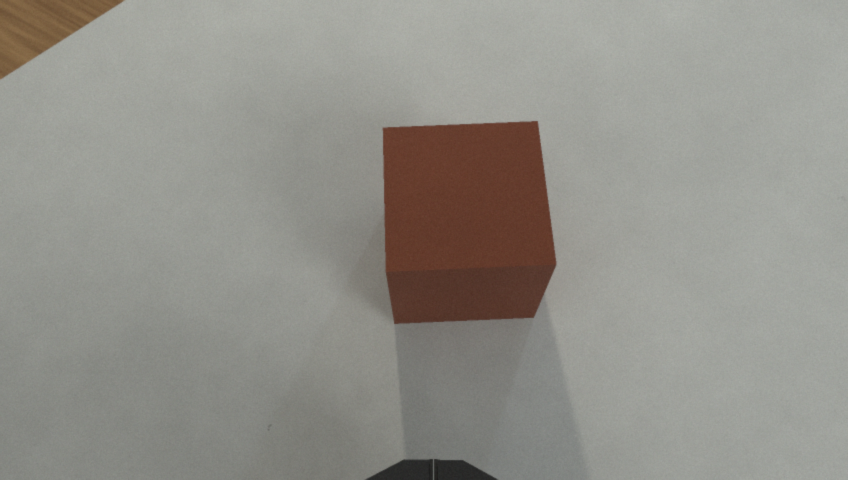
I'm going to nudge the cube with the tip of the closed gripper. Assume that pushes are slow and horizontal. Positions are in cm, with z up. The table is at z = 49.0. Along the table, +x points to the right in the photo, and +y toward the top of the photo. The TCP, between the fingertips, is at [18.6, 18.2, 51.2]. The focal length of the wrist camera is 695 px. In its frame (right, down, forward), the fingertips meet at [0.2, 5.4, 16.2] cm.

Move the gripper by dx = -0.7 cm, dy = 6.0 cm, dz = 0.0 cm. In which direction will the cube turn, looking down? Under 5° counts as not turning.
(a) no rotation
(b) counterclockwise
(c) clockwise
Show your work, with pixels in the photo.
The push goes from [433, 473] to [406, 237].
In the photo, it goes mostly up.
The center of mass is at [462, 227].
The push's line passes left of the center of mass.
Pushing up, left of the center of mass, turns it clockwise.
Answer: c
